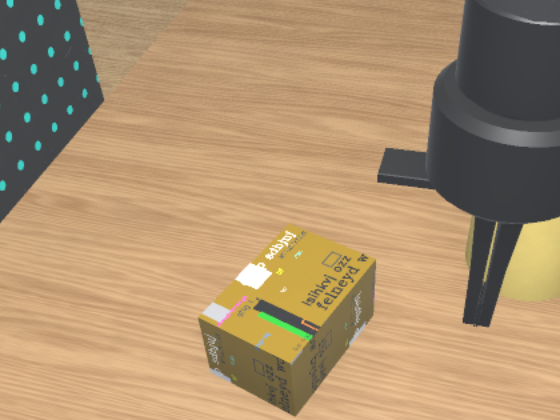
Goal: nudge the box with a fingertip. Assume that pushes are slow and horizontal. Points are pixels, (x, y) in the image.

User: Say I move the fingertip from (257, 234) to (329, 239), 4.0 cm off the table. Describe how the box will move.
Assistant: It slides, and turns clockwise by about 30° (seen from above).
